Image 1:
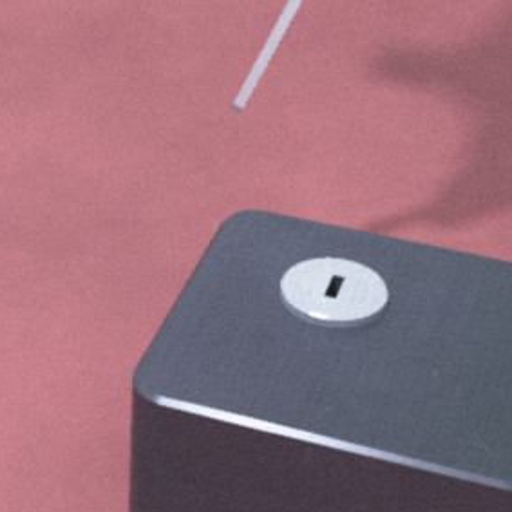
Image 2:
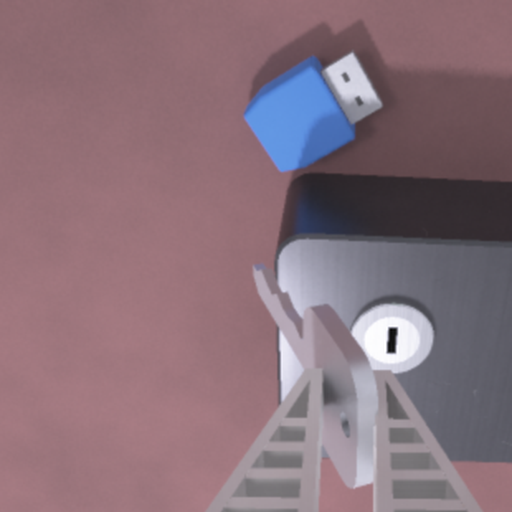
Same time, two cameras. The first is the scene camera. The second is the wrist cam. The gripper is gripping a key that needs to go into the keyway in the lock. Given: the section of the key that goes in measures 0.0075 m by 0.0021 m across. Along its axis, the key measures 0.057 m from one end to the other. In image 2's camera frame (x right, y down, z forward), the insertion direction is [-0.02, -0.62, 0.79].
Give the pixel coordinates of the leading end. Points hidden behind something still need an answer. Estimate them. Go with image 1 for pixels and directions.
(236, 109)
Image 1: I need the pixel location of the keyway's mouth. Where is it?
(334, 286)
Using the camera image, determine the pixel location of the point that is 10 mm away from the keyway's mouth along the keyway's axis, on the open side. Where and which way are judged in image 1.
(340, 243)
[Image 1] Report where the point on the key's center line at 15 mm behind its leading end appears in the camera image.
(269, 49)
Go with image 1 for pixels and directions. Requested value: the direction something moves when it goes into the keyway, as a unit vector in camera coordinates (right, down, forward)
[-0.02, 0.75, 0.66]
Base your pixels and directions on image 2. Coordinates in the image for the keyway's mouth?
(392, 340)
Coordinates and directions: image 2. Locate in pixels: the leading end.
(258, 269)
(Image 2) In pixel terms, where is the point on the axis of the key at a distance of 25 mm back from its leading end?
(297, 331)
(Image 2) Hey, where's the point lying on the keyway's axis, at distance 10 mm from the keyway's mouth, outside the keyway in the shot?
(393, 364)
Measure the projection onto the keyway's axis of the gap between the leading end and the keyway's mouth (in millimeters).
18.1 mm
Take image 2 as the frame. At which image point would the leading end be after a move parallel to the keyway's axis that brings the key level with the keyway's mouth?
(266, 229)
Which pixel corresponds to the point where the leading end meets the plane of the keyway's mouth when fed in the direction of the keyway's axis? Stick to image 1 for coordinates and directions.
(230, 187)
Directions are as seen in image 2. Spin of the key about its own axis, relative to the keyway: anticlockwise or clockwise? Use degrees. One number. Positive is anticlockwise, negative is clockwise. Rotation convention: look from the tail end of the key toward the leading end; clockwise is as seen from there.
1.1
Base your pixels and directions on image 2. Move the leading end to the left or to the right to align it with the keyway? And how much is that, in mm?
Right, 30.2 mm
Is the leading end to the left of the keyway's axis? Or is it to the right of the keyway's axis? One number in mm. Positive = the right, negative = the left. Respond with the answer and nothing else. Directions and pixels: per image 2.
-30.2
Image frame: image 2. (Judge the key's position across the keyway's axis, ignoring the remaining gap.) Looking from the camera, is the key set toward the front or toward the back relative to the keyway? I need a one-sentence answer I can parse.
It is set toward the front.
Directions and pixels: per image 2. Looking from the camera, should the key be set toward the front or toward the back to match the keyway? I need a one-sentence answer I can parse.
It should be set toward the back.
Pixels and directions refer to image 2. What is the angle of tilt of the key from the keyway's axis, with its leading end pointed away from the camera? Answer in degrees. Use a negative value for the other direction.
2.2
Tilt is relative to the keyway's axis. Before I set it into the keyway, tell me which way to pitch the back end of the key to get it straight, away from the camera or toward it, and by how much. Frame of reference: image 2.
Away from the camera by 2.2°
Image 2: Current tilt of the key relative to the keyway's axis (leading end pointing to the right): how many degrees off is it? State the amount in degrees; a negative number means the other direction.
-21.7
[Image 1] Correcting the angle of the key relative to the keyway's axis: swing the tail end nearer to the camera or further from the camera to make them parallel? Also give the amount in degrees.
Further, 3.2°
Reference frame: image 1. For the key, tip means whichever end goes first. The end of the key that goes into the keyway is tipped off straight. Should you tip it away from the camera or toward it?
toward
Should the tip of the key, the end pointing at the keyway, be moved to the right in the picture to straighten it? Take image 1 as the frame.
Yes
